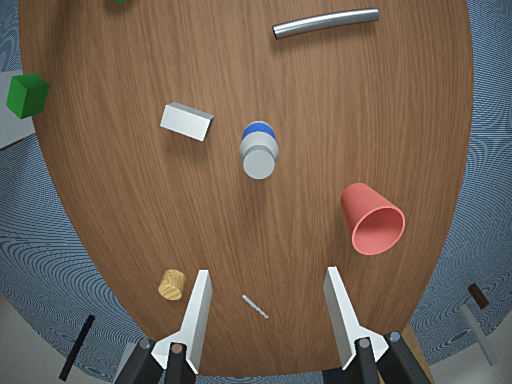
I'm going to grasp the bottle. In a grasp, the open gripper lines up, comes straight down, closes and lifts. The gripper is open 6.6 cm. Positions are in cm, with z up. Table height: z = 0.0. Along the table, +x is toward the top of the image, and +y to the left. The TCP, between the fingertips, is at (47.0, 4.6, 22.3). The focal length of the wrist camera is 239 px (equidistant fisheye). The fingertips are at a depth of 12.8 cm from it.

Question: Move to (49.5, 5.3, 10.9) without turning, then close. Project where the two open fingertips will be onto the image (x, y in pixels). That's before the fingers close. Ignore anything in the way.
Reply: (221, 167) and (292, 166)

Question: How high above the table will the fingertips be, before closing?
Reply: 10.9 cm

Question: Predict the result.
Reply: It's held firmly, and lifts cleanly.
